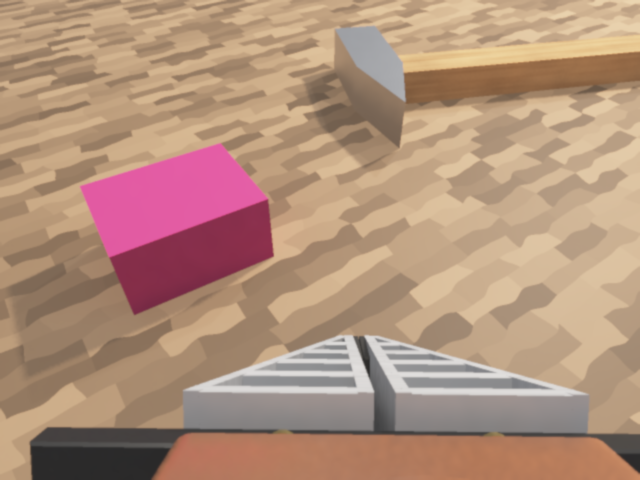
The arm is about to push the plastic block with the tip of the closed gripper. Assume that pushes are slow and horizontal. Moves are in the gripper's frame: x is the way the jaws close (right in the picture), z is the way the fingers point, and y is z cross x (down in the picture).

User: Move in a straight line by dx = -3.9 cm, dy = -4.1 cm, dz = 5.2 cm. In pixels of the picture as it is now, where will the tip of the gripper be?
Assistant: (256, 217)

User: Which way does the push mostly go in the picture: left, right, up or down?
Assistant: up

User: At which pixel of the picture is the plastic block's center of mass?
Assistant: (180, 222)

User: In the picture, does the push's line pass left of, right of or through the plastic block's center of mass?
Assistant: Right of it

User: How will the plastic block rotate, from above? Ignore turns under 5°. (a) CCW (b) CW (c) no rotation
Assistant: a

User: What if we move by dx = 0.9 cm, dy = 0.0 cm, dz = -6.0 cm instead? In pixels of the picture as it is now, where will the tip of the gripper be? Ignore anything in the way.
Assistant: (426, 456)

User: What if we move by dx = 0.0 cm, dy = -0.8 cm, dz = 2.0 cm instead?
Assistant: (354, 313)

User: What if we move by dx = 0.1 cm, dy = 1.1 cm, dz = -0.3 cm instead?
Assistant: (360, 390)

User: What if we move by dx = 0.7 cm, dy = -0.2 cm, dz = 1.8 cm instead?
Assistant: (374, 333)
